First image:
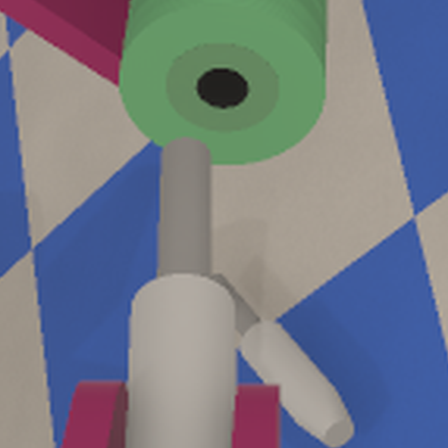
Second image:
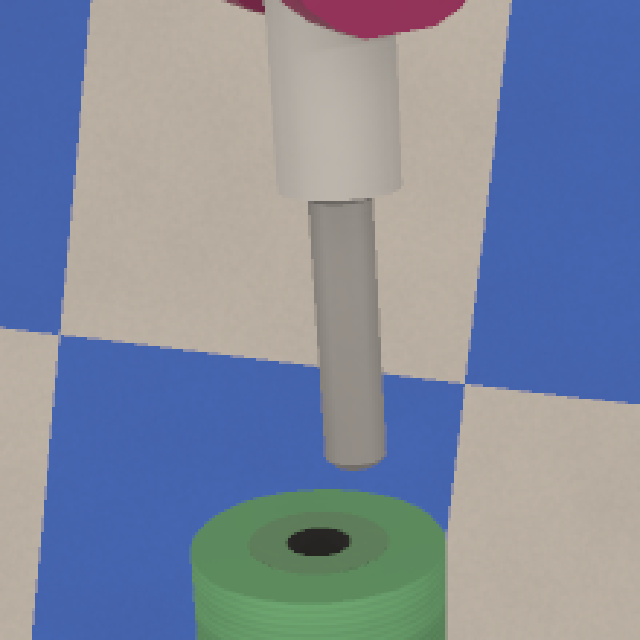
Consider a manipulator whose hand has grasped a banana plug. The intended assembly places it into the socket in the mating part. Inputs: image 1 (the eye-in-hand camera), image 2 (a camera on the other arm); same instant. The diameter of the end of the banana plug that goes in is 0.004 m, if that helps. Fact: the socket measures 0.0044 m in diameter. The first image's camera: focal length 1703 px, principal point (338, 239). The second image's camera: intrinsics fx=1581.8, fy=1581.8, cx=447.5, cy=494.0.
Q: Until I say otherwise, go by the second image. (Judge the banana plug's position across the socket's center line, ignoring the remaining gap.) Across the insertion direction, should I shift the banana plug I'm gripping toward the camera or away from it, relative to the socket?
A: I should shift it away from the camera.
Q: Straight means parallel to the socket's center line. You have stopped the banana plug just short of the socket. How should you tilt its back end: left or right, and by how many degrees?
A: Right, 2°
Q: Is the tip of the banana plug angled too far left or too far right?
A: Too far right
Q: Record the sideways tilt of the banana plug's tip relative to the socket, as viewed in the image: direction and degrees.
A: Right, 2°
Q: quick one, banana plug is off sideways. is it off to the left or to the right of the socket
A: to the right
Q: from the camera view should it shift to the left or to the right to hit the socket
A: to the left
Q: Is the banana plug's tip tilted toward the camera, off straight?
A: Yes.
